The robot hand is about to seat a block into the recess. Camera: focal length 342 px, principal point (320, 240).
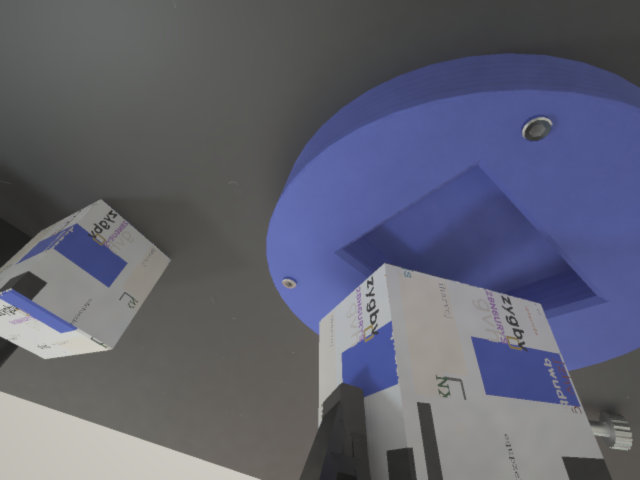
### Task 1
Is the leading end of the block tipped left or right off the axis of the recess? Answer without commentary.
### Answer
left
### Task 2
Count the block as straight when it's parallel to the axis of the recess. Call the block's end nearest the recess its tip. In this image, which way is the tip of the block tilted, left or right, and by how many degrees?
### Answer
Left, 7.9 degrees
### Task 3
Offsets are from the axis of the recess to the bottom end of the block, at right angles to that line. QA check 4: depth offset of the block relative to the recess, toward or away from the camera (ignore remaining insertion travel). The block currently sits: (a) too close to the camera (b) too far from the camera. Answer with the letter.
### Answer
b
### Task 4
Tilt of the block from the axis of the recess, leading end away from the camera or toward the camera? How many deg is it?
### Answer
toward, 10.7°
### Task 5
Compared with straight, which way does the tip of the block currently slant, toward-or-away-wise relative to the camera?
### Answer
Toward the camera
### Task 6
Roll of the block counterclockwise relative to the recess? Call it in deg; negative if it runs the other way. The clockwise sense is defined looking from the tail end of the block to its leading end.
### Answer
15.7
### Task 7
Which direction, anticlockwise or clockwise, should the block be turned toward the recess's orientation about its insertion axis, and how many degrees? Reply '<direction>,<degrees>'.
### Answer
clockwise,15.7
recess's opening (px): (465, 276)
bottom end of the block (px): (423, 310)
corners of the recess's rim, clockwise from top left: (341, 253), (478, 168), (599, 300), (458, 340)
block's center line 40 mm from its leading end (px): (448, 444)
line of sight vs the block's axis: 66.5°
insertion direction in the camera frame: [0.19, -0.70, 0.68]
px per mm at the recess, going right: 3.3
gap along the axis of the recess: 7.7 mm
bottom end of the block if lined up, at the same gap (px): (468, 294)
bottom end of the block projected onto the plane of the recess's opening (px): (423, 293)
